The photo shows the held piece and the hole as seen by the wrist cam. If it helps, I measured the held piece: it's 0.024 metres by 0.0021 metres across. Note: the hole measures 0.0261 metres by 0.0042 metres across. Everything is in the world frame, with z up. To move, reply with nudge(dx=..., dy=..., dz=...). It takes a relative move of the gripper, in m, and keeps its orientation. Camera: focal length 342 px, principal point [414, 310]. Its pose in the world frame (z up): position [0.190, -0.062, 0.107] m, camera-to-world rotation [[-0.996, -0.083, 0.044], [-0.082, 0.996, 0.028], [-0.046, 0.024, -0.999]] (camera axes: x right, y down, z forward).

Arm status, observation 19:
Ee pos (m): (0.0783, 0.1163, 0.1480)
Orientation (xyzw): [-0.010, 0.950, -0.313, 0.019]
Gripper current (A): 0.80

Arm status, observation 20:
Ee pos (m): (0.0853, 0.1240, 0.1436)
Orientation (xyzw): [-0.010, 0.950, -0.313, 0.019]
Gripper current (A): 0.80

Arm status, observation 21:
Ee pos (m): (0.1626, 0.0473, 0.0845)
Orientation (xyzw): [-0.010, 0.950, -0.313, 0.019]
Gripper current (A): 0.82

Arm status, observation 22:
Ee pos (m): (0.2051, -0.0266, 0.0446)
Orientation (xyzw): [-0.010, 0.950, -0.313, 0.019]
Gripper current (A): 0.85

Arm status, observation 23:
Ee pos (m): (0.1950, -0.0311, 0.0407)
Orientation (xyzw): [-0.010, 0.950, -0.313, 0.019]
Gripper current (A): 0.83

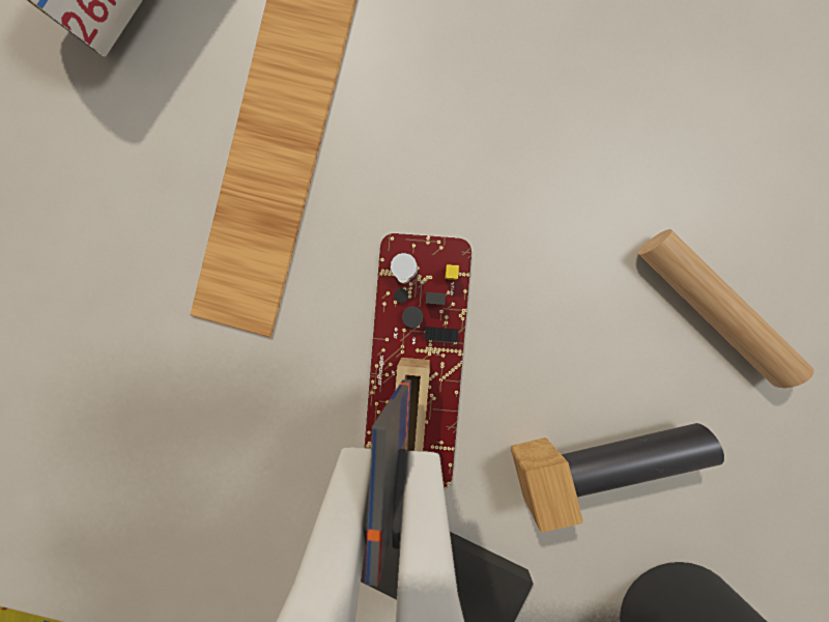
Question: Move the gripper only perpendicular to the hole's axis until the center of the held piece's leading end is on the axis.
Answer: nudge(dx=-0.0007, dy=0.0019, dz=0.0000)
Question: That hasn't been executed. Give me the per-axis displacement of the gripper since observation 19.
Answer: (0.1167, -0.1474, -0.1073)
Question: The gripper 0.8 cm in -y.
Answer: nudge(dx=0.0000, dy=-0.0080, dz=0.0000)
